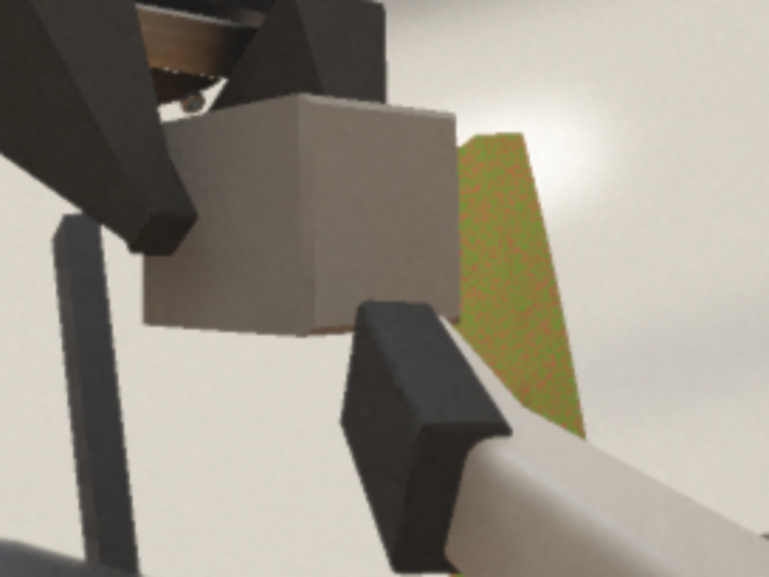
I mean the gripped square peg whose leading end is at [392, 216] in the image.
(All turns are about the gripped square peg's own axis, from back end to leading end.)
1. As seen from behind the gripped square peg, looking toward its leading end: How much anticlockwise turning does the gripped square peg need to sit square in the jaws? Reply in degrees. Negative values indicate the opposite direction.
1.9
